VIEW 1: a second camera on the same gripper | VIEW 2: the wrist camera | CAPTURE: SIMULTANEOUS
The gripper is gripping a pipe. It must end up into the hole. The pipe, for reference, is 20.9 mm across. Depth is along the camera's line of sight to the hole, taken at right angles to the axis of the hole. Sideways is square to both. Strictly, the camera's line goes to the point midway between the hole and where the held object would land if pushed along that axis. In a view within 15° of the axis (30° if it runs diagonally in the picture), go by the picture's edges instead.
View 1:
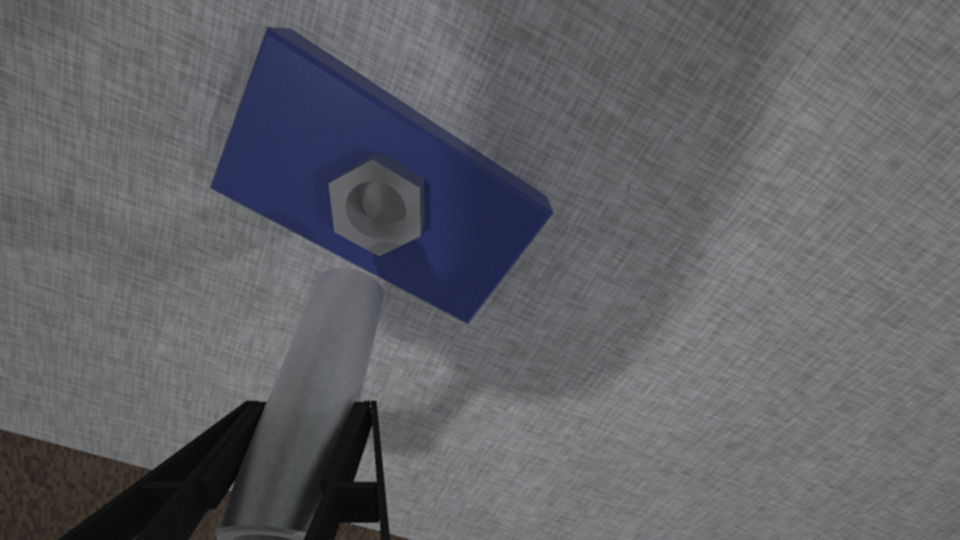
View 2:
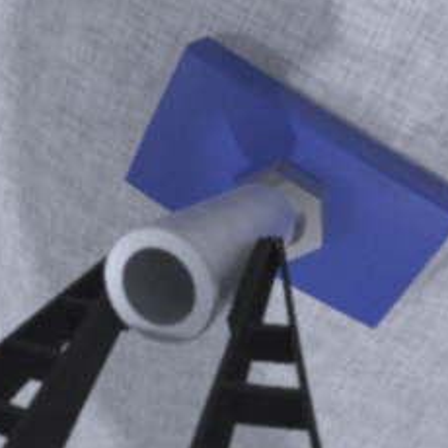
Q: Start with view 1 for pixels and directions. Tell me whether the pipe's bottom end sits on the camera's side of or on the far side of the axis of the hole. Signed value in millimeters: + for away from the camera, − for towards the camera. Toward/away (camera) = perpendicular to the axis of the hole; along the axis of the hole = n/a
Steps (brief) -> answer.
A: View 1: leading end at [350, 291], hole at [376, 210]
View 2: leading end at [258, 220], hole at [275, 220]
Let g be the gap along the axis, d the offset away from view 1's camera, and s the offset to the right in view 1
s ≈ 5.6 mm
In view 1 it looks 25.4 mm out along the axis: 0.41 g + 0.91 d - 0.04 s = 25.4
In view 2 it looks 2.2 mm out along the axis: 0.51 g - 0.86 d - 0.07 s = 2.2
Solving: g = 29.9 mm, d = 14.7 mm
Answer: +14.7
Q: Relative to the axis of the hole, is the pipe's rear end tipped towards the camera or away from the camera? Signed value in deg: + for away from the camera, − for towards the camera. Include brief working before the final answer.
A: If it were straight, the pipe would be seen about 35° from end-on
It's seen about 51° from end-on
Its rear end leans 51 - 35 = 16° away from the camera, so its leading end points towards the camera
Answer: +16
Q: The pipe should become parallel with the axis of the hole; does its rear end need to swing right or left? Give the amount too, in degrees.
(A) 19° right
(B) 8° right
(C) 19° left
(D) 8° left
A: D
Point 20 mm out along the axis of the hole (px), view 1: [362, 232]
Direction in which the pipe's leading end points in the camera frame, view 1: [0.02, -0.71, 0.70]
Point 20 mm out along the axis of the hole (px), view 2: [261, 250]
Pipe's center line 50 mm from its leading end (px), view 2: [193, 264]
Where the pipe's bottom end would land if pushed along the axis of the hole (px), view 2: [281, 179]
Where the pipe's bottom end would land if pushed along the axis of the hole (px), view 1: [371, 250]
